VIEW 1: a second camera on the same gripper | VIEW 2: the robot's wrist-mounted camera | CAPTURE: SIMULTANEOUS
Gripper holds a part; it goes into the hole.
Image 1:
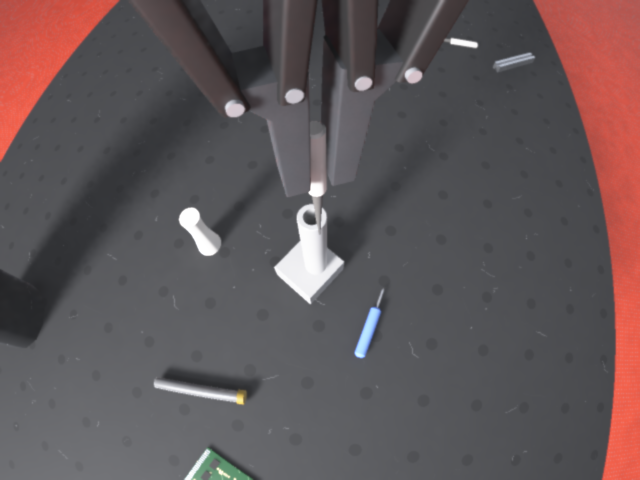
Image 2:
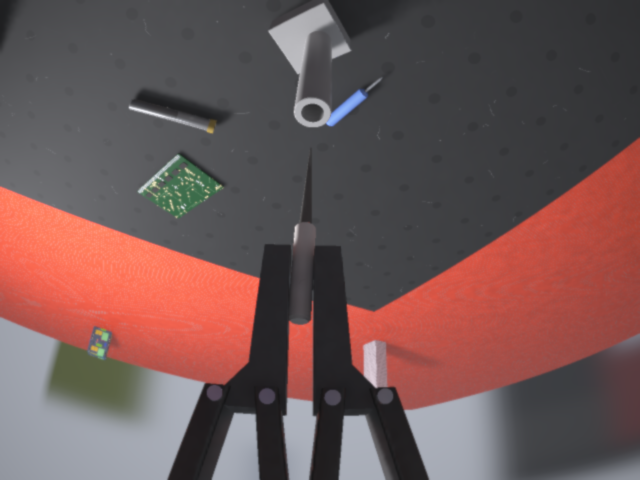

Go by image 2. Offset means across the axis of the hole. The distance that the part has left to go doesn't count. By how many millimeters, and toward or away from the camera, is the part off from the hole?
15.2 mm away from the camera.
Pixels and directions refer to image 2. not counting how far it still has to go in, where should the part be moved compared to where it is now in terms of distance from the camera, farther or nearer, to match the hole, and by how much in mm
nearer, 15.2 mm
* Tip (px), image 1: [319, 233]
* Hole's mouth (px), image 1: [311, 216]
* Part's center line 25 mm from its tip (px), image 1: [318, 213]
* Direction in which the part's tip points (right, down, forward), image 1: [0.03, 0.39, 0.92]
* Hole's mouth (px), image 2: [312, 113]
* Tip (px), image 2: [311, 148]
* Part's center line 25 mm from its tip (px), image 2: [308, 185]
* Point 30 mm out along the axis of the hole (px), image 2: [309, 154]
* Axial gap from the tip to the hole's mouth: 8.2 mm
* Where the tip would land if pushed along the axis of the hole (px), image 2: [311, 137]
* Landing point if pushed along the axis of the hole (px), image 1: [319, 239]
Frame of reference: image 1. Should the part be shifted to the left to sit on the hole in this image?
Yes
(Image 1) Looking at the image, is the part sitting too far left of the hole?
No
